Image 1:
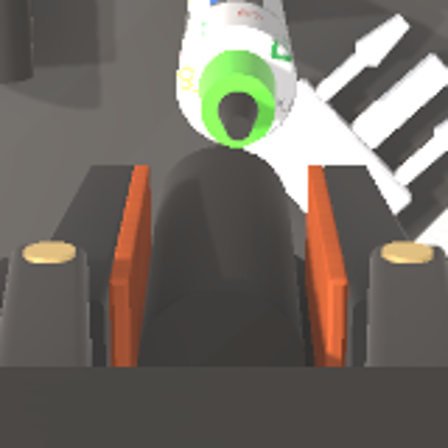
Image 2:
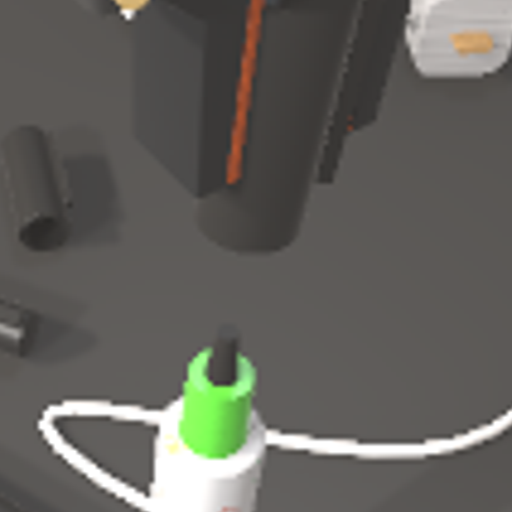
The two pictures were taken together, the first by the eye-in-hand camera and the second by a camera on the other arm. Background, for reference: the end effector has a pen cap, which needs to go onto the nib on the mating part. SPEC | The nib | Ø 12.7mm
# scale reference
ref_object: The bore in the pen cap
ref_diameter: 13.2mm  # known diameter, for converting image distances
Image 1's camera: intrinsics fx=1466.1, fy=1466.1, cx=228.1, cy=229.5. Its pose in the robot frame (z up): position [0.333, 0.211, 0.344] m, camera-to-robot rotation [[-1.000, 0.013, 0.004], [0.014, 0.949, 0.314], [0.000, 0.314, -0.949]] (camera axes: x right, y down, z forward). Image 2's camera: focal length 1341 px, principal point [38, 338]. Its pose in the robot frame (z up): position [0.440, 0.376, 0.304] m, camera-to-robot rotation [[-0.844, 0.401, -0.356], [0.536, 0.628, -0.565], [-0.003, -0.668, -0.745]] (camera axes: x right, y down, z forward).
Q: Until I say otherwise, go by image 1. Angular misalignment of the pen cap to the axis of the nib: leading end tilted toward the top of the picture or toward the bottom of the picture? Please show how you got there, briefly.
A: Leading end at [223, 207]
30 mm back along its center line: [221, 307]
If it were straight, that would be at [222, 290]
The difference has a component of 16.8 px toward the bottom of the picture
At about 8.65 px/mm, that's 16.8 / 8.65 = 1.9 mm
Its tail end leans asin(1.9 / 30) = 4° that way, so its leading end points toward the top of the picture
=> Up
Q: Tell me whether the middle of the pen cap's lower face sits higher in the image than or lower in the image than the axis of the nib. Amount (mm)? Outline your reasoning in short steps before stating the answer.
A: Leading end at [223, 207], nib at [238, 128]
Gap along the axis ≈ 30.0 mm
Pushed straight on, it lands at [223, 146]
Its miss has a component of 17.3 px toward the bottom of the picture
Scale that way ≈ 6.62 px/mm
Offset = 17.3 / 6.62 = 2.6 mm
=> 2.6 mm lower
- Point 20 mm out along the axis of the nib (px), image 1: [239, 166]
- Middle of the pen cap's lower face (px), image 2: [247, 214]
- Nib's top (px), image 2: [228, 331]
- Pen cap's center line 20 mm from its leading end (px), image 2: [269, 114]
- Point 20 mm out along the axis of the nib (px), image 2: [241, 246]
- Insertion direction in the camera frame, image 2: [0.00, 0.67, 0.74]
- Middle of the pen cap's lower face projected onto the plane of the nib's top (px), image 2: [227, 346]
